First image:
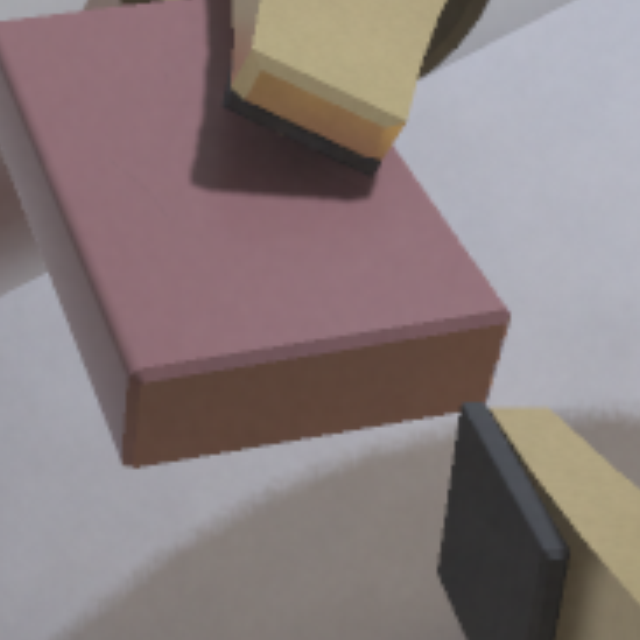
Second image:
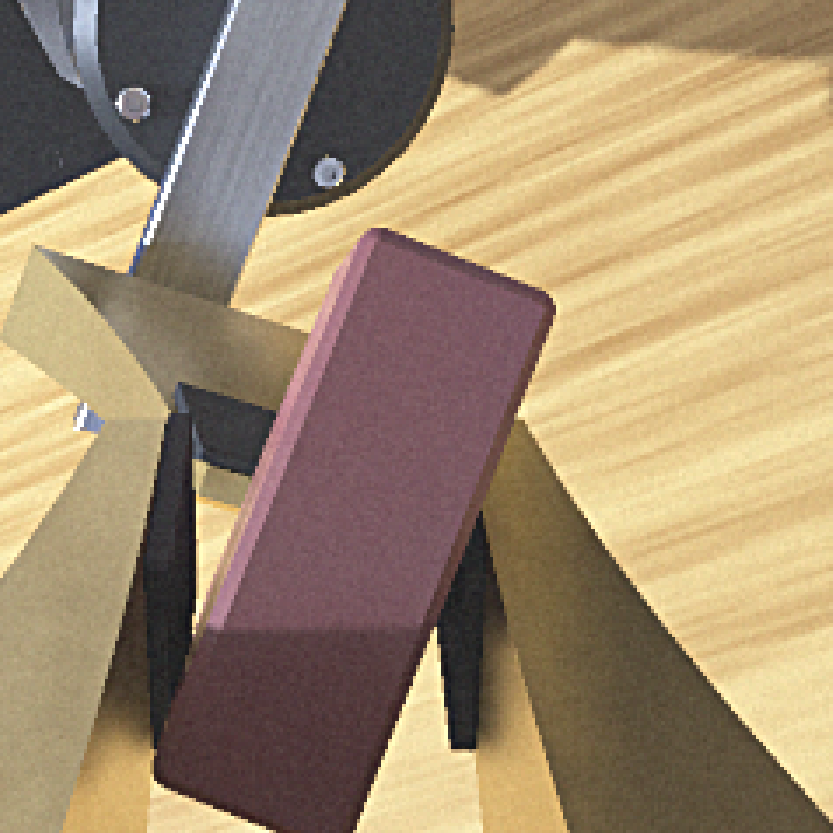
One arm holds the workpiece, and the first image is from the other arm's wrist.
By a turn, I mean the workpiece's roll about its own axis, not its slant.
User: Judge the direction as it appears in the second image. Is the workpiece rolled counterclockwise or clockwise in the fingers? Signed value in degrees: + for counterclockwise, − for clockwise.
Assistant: -21.7

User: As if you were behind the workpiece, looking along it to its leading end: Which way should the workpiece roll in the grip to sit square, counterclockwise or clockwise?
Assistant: Counterclockwise
